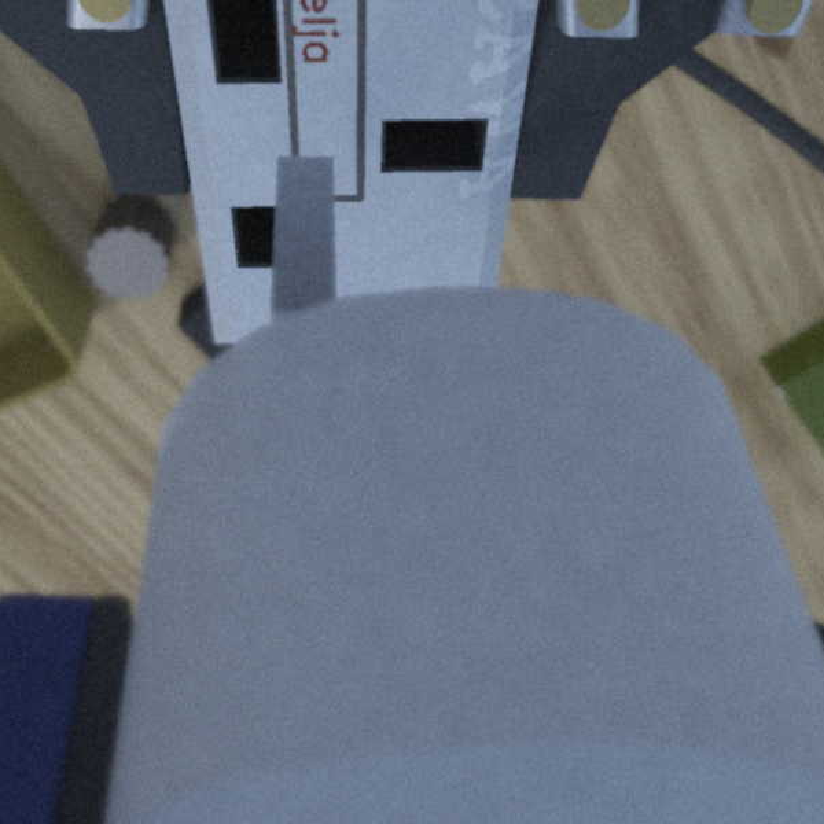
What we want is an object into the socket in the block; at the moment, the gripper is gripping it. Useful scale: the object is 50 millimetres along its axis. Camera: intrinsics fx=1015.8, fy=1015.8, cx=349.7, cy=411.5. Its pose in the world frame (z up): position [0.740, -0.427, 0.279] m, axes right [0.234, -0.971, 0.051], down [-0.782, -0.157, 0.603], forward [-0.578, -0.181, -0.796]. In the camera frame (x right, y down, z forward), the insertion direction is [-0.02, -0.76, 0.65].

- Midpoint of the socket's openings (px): (354, 147)
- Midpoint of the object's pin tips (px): (419, 303)
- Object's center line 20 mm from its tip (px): (439, 494)
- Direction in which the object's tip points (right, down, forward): [-0.02, -0.73, 0.68]
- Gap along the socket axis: 20.8 mm
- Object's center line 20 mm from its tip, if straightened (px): (436, 502)
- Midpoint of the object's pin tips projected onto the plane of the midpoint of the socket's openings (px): (406, 152)

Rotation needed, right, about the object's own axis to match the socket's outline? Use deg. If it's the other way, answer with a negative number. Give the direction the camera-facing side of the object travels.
-2

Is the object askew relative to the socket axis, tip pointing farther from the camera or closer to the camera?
Farther

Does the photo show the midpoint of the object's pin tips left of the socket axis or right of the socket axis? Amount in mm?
4.9 mm right

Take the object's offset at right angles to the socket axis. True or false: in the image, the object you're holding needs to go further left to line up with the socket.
True

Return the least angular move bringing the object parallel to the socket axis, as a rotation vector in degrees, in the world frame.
[0, -3, 0]

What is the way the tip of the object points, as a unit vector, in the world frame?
[0.17, 0.01, -0.98]

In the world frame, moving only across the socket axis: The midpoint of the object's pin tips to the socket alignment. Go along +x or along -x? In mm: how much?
0.6 mm -x

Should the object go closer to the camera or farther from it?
Closer

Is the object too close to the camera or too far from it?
Too far
